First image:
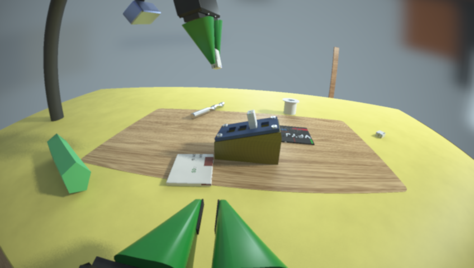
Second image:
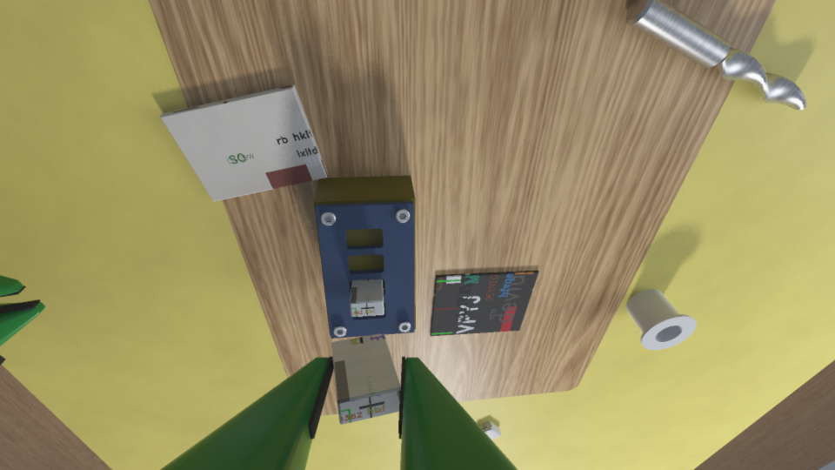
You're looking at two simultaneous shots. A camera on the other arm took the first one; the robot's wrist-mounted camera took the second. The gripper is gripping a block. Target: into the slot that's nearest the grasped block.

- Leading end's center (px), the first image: (217, 68)
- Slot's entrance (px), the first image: (231, 129)
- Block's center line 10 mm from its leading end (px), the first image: (215, 60)
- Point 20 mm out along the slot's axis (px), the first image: (227, 114)
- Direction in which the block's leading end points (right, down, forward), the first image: [0.19, 0.96, 0.22]
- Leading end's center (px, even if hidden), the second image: (359, 347)
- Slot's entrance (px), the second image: (364, 239)
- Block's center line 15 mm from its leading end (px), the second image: (366, 383)
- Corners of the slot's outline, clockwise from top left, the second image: (344, 229), (382, 228), (383, 247), (346, 249)
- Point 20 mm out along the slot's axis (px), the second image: (363, 257)
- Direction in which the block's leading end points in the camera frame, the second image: [-0.27, -0.39, 0.88]
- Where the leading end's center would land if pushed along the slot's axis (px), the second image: (363, 240)
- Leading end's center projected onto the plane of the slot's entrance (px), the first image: (232, 129)

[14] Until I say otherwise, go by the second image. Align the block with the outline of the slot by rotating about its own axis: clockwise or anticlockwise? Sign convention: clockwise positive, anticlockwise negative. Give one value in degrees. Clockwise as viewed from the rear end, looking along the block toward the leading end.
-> 0.0

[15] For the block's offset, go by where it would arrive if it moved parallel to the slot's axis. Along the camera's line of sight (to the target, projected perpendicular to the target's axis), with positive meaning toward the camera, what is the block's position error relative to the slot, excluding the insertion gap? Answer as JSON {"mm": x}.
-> {"mm": -0.9}

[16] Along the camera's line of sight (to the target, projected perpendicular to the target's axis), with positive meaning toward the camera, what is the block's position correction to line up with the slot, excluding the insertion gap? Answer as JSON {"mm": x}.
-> {"mm": 0.9}

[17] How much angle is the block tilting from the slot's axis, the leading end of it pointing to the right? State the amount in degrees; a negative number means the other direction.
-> -9.0

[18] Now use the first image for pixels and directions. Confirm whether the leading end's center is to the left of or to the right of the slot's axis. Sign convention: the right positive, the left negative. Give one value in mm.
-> 0.8
